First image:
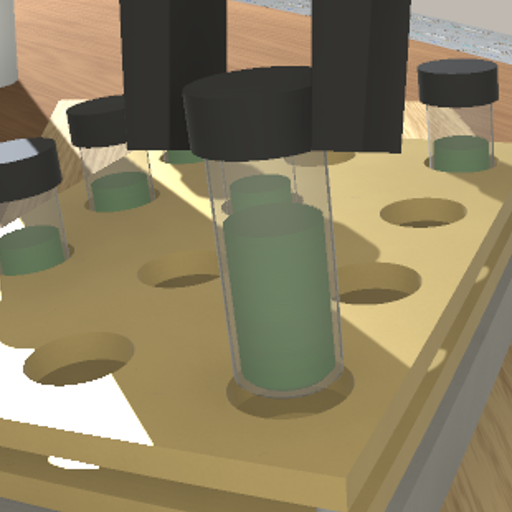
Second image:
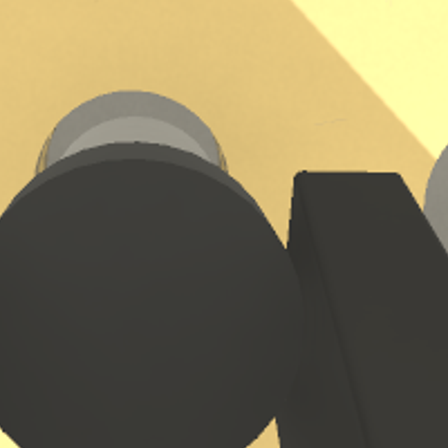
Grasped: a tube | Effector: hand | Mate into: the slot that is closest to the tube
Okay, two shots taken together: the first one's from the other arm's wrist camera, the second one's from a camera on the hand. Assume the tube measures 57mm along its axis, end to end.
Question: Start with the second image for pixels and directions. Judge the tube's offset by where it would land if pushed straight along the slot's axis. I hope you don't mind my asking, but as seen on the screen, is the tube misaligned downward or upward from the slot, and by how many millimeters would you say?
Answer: Downward, 1 mm
